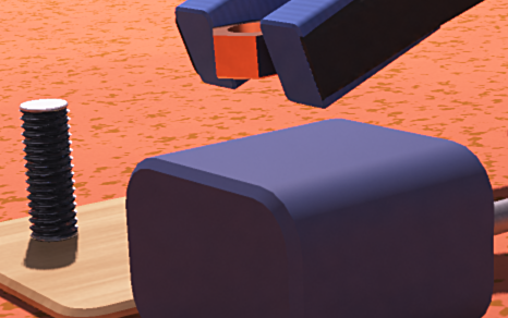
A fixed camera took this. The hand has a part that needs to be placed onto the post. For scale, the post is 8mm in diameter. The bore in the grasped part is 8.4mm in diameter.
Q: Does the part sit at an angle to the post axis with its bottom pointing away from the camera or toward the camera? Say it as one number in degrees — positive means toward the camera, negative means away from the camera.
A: -1.5

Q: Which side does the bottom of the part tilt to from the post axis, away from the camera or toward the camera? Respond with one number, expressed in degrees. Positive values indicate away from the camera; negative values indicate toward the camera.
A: 1.5

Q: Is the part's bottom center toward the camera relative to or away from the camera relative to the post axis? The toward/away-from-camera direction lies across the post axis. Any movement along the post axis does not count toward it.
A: Away

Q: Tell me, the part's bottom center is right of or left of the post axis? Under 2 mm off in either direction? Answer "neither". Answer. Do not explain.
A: Right

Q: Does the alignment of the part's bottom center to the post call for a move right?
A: No

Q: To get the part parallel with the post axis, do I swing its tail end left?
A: No

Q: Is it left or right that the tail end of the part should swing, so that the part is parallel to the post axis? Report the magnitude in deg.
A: Right, 2.3°

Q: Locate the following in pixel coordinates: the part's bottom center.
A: (257, 70)

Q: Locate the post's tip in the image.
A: (43, 103)

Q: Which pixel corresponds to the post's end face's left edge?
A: (19, 105)

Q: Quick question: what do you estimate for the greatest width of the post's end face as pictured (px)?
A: 49 px

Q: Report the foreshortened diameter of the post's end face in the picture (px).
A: 9 px

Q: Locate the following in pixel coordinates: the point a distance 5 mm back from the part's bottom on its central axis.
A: (254, 38)

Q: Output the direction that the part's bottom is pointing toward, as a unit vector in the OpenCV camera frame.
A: [0.09, 0.94, 0.33]

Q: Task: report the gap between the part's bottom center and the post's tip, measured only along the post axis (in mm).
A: 3 mm

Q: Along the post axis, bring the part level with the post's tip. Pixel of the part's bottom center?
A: (257, 88)
